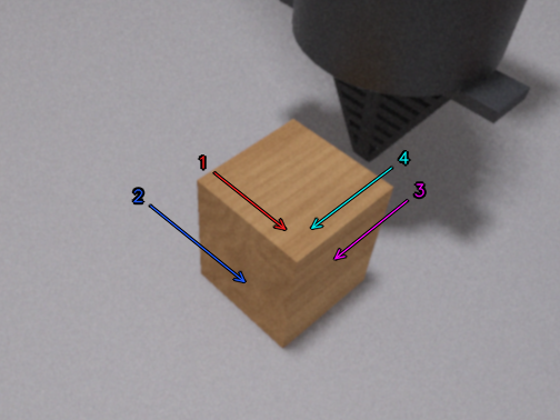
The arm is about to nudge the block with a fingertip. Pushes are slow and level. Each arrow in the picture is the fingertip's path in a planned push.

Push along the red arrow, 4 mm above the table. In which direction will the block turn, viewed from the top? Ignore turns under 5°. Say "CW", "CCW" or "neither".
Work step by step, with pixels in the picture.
The push goes from [214, 172] to [284, 228].
In the picture, it goes mostly right.
The center of mass is at [287, 234]. Projected to the push's height, it's at [282, 270].
The push's line passes above the center of mass.
Pushing right, above the center of mass, turns it clockwise.
Answer: CW
